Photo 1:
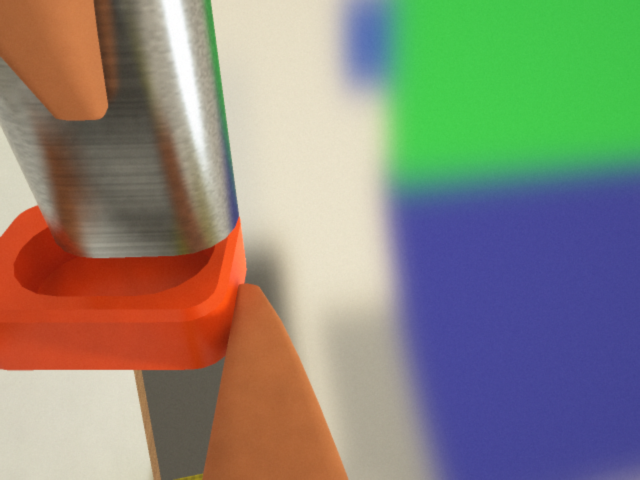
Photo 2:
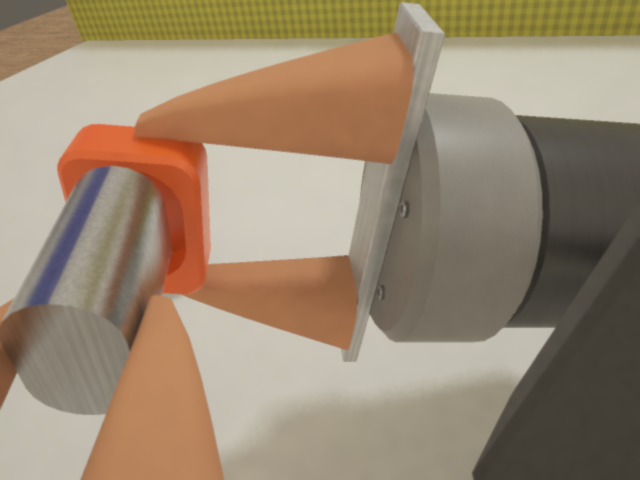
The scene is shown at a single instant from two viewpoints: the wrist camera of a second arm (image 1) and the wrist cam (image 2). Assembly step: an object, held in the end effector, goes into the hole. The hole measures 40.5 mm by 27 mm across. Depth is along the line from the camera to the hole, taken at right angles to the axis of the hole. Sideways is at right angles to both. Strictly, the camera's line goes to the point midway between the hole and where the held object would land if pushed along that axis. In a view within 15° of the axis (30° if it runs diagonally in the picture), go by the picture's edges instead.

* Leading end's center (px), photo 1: (148, 218)
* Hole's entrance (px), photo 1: (117, 249)
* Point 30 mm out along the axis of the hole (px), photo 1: (71, 115)
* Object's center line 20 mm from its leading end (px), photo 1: (122, 127)
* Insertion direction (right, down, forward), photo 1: [0.00, 0.77, 0.64]
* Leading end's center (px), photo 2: (125, 224)
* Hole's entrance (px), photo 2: (136, 229)
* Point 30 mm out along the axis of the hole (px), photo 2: (107, 307)
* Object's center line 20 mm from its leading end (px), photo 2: (106, 277)
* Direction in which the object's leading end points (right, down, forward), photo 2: [-0.08, -0.64, 0.76]
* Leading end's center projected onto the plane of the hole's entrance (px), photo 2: (133, 205)
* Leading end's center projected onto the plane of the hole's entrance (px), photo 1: (157, 249)
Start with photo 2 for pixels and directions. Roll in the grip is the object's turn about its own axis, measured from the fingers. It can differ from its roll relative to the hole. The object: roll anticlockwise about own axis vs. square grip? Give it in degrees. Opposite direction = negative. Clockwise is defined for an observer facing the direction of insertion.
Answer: -1
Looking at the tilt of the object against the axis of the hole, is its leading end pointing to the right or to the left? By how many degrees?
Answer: Left, 2 degrees
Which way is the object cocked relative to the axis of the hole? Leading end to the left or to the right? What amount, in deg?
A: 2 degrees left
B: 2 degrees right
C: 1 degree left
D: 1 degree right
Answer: A
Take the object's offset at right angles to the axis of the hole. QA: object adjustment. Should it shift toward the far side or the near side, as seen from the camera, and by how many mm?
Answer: Far side, 7.6 mm
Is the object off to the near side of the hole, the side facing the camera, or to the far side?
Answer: near
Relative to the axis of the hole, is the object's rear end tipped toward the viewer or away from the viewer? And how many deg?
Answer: Toward, 1 degree
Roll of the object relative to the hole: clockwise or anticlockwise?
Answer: Anticlockwise
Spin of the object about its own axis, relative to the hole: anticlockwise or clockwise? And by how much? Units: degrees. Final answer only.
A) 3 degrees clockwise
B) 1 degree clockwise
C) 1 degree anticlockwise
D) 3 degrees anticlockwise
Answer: D
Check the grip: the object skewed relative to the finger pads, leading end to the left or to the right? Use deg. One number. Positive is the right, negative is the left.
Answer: -4
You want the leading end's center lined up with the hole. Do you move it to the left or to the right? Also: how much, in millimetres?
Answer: Right, 3.2 mm
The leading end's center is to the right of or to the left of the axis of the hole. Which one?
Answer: Left
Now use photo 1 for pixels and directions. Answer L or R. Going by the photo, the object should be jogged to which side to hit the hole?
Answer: L
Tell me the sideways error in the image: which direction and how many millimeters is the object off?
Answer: Right, 7.5 mm
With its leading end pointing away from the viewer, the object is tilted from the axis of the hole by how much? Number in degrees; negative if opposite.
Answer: 2
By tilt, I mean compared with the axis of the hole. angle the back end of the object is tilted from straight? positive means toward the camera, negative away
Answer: +2°
